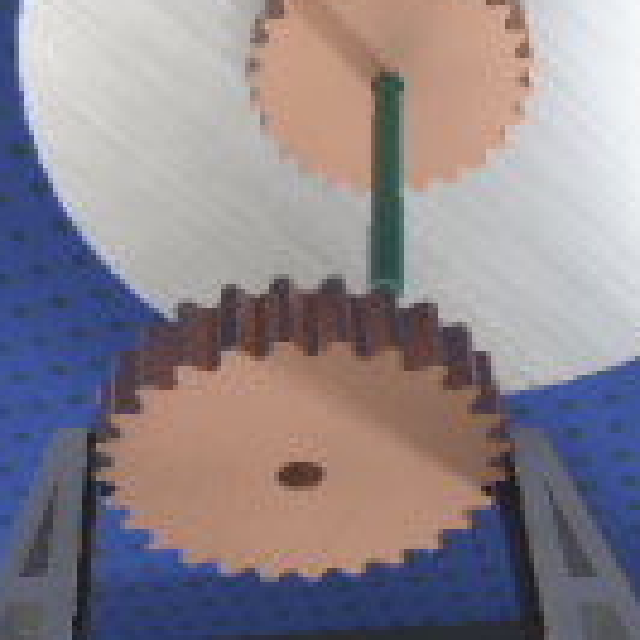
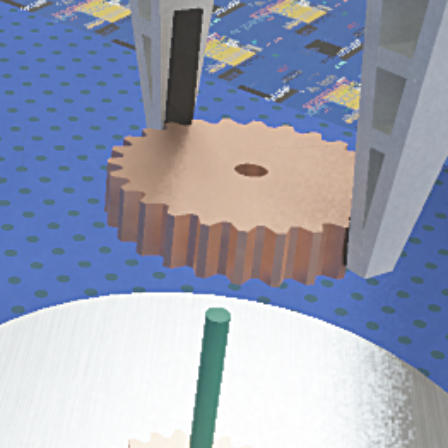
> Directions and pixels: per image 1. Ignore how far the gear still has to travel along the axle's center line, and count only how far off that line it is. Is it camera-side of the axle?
Yes.
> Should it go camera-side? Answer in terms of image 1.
No.
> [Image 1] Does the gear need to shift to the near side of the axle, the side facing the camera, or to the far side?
far
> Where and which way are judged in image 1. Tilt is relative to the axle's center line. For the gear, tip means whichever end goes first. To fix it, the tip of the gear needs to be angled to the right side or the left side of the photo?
It needs to be angled to the right side.
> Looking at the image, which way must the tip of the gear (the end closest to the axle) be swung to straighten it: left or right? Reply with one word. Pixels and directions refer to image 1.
right
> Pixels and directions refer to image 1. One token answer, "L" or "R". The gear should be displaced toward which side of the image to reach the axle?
R
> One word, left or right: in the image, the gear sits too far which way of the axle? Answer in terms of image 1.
left
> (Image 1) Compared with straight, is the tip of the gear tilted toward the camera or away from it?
The tip is tilted 4.1° toward the camera.
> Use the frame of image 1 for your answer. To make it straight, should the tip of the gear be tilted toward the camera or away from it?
The tip should be tilted 4.1° away from the camera.
